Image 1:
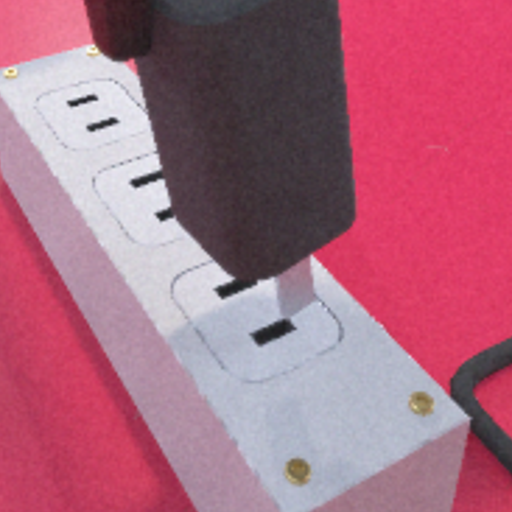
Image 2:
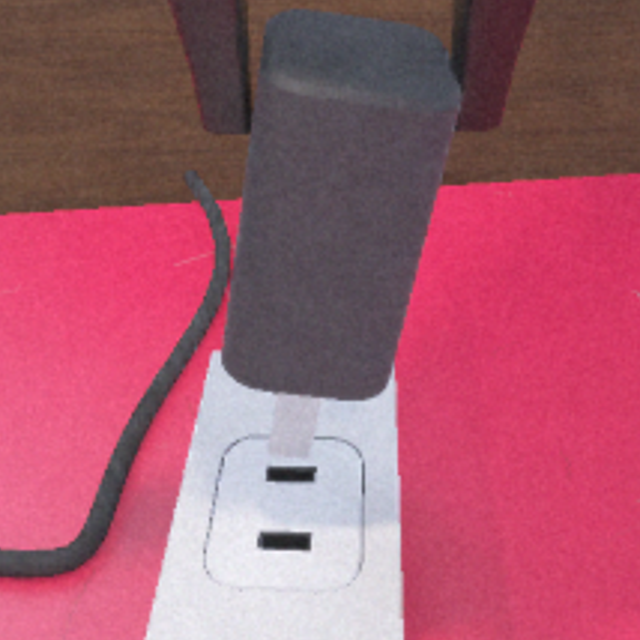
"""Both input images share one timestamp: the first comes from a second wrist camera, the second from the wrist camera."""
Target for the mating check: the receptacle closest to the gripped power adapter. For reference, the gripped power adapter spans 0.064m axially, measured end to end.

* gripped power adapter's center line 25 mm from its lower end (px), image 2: (313, 299)
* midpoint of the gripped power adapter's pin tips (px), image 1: (275, 286)
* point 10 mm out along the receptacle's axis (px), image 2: (285, 460)
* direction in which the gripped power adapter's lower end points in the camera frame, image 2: [-0.15, 0.86, 0.49]
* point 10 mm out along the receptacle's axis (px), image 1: (255, 267)
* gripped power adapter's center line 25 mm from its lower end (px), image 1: (256, 178)
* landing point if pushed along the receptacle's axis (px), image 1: (273, 332)
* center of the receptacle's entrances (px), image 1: (253, 308)
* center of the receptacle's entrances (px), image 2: (287, 506)
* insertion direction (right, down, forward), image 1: [0.02, 0.87, 0.48]
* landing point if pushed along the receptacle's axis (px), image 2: (291, 473)

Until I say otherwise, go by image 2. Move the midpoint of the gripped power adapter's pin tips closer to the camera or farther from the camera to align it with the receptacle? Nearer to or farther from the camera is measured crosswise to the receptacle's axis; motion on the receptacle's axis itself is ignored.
closer

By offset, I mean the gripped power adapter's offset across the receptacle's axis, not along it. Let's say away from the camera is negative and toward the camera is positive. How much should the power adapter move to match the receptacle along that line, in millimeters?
+6.4 mm

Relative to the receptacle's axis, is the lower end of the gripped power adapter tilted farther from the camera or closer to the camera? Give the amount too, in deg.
2 degrees farther

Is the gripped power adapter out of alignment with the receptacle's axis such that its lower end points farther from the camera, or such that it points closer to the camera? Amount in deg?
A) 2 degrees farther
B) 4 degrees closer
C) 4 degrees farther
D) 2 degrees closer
A

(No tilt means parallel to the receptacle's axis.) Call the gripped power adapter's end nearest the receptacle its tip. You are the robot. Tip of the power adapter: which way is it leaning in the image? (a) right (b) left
b

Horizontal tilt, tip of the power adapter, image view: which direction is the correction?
Right
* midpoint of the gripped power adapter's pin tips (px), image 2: (289, 423)

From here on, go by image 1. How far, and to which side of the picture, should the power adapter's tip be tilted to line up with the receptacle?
8° to the left

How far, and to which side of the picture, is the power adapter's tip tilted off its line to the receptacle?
8° to the right
